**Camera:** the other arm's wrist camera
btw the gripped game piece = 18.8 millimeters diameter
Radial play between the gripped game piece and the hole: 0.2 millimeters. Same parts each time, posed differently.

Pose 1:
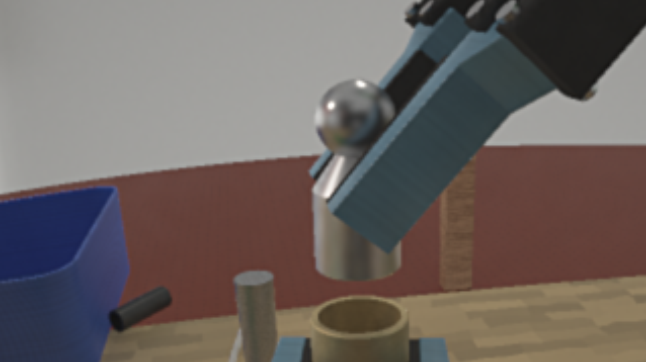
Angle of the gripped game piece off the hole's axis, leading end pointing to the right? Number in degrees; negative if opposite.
0
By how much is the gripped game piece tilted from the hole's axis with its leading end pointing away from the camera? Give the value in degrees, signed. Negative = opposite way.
0
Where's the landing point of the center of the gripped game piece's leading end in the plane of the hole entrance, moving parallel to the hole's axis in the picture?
x=359, y=314

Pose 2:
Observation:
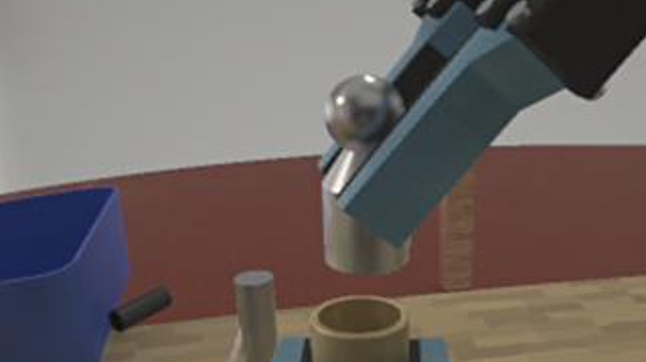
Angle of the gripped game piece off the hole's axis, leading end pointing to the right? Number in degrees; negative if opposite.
0
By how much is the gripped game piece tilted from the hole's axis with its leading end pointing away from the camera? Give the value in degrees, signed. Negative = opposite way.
2
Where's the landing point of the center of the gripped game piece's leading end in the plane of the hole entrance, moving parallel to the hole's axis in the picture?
x=368, y=311

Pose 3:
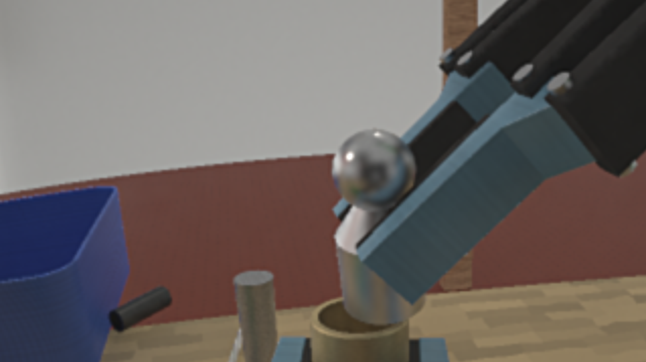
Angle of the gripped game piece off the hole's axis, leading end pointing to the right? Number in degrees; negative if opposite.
4
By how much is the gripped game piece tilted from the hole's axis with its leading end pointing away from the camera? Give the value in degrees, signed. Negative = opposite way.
12
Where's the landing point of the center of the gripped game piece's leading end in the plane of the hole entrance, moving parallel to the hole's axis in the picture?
x=385, y=313

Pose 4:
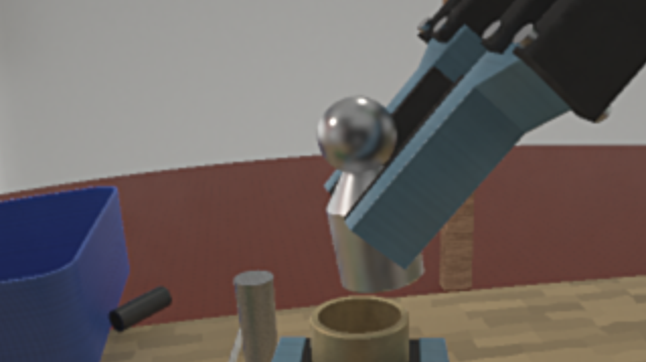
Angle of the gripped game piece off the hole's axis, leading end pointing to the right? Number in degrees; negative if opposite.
9
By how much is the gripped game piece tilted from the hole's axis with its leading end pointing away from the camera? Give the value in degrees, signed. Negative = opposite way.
-2
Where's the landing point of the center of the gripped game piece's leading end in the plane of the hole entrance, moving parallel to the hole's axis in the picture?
x=383, y=311

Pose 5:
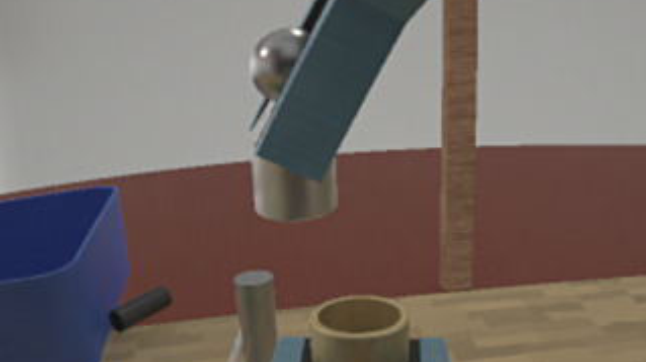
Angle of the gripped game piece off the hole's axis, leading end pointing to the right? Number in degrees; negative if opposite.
0
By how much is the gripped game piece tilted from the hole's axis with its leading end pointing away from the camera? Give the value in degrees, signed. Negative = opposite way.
4
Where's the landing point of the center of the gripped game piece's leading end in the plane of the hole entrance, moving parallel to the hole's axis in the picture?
x=301, y=299

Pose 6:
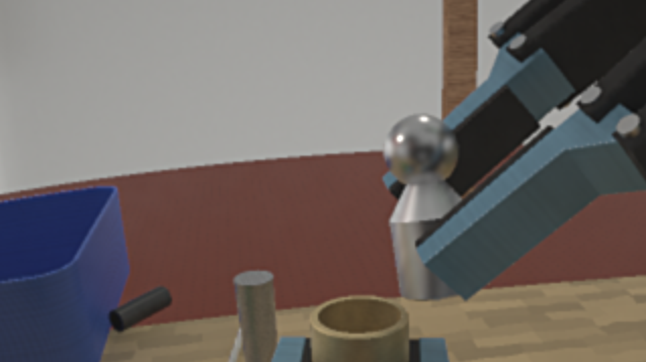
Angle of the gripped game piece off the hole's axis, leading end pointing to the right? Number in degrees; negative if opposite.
9
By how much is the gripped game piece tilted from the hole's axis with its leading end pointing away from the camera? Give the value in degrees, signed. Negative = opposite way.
-11
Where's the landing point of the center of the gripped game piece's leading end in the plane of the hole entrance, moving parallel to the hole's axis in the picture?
x=440, y=306

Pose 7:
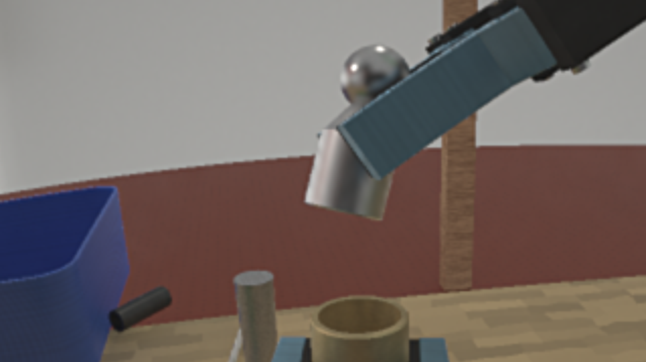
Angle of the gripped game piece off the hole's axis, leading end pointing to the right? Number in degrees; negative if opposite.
-14
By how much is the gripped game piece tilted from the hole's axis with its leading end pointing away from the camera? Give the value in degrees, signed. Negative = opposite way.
-16
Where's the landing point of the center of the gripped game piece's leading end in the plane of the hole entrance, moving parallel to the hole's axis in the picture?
x=345, y=290

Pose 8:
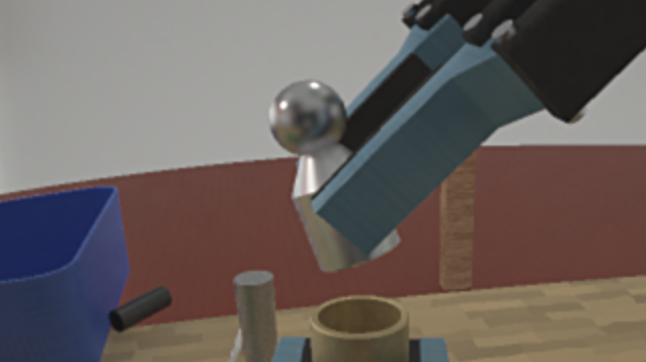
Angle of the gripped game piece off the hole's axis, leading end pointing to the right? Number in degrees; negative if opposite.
19
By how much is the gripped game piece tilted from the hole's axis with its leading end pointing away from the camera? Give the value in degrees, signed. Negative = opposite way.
-9
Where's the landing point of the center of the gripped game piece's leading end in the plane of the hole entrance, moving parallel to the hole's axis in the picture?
x=361, y=311
